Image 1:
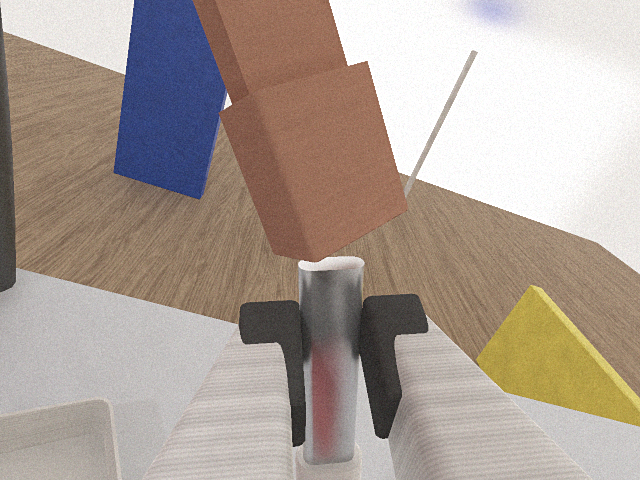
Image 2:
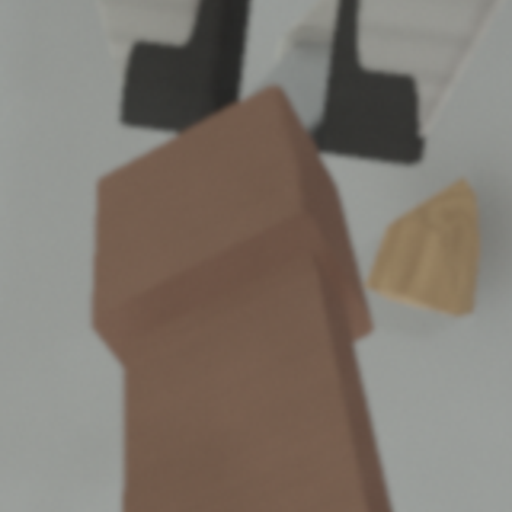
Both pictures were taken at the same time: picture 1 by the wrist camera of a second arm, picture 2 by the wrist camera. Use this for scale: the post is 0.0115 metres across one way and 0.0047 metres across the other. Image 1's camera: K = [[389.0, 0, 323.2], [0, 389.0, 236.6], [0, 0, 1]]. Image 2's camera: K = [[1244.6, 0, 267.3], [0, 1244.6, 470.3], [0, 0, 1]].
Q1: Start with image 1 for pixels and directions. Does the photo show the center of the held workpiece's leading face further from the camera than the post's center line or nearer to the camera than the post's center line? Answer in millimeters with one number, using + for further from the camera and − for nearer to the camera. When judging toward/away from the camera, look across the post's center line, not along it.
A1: 0.2
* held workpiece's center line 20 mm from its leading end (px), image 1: (301, 112)
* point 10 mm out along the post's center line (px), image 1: (332, 208)
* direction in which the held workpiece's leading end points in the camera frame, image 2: [-0.08, -0.66, 0.75]
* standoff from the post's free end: 5.7 mm
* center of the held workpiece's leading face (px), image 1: (341, 232)
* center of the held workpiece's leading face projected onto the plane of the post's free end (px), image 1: (340, 263)
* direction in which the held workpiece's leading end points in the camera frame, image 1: [0.32, 0.91, 0.28]
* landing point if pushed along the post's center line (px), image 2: (232, 168)

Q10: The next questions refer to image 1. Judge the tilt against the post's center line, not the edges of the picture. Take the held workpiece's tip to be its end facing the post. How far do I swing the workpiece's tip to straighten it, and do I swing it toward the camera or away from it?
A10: 7°, away from the camera

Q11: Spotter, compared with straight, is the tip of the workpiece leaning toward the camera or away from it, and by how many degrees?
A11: Toward the camera, 7°
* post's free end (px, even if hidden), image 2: (247, 170)
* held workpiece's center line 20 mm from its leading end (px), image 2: (231, 300)
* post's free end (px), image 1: (331, 263)
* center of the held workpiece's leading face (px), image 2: (218, 186)

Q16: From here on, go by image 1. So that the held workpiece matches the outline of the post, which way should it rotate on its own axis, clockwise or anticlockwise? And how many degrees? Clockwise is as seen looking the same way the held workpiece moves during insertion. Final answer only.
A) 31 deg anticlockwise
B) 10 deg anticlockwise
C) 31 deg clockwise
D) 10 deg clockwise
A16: C

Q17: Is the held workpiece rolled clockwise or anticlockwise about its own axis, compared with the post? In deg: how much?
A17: 31 deg anticlockwise

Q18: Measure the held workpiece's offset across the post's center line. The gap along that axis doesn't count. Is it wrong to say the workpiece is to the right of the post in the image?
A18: No

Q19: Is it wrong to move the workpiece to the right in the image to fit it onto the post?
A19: Yes
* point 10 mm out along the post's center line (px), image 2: (223, 203)
